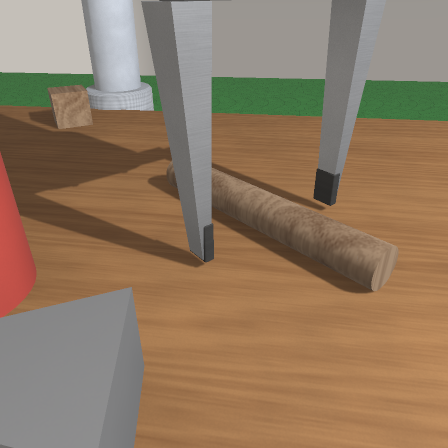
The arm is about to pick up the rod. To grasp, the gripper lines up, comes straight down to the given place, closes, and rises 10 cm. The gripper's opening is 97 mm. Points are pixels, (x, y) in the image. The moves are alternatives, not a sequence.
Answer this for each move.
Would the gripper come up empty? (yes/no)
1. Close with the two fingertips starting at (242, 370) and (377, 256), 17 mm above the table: yes
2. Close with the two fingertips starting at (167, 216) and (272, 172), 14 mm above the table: no
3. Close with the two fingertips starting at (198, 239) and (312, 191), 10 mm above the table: no
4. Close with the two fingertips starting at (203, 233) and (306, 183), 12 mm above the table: no
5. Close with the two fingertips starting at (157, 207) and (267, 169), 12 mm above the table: no
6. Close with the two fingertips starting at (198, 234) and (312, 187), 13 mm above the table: no
